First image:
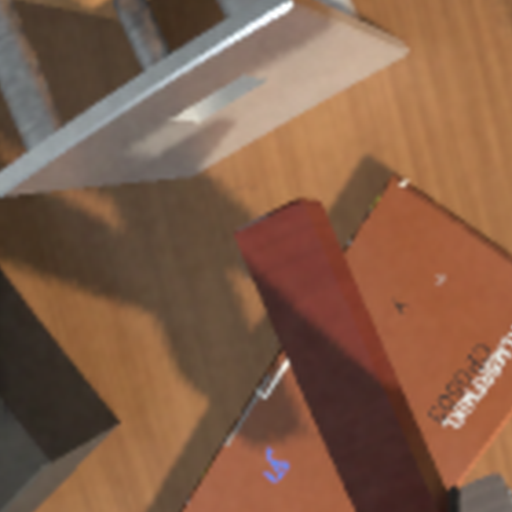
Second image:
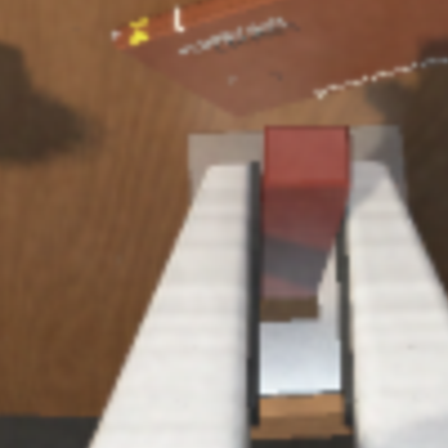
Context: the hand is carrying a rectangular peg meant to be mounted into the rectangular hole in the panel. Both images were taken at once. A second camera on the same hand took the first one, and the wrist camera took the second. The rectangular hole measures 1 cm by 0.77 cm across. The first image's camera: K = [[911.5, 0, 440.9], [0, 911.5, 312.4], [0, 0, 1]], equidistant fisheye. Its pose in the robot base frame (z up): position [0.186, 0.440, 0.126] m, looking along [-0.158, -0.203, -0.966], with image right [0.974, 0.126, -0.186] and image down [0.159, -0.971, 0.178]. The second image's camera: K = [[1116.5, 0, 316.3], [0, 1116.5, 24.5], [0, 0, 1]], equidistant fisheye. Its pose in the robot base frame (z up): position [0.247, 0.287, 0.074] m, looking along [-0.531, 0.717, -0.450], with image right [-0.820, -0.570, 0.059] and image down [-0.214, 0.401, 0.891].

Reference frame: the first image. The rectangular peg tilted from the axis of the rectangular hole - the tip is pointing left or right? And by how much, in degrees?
right, 3 deg

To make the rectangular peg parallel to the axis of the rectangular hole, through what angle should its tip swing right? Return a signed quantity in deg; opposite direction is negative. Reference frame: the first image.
-3

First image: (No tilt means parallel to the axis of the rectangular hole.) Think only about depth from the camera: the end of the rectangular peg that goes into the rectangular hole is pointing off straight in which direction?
Away from the camera

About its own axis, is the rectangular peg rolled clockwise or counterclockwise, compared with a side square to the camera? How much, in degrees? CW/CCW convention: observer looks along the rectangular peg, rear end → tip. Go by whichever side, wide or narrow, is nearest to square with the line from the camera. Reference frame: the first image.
counterclockwise, 19 deg
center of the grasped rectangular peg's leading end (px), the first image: (276, 212)
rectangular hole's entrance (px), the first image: (220, 99)
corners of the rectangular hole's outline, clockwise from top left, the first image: (169, 120), (243, 75), (269, 79), (199, 121)
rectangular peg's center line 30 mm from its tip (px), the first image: (383, 460)
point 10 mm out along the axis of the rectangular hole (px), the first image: (258, 178)
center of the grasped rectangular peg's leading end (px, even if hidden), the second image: (288, 277)
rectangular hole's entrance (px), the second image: (289, 299)
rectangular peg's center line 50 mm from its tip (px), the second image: (300, 197)
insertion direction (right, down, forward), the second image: [-0.01, 0.45, 0.89]
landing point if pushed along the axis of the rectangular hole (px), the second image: (289, 297)
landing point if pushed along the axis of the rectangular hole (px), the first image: (221, 99)

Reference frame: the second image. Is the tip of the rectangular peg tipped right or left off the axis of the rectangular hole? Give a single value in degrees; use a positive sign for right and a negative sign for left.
-2

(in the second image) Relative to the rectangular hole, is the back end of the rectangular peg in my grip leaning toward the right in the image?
Yes
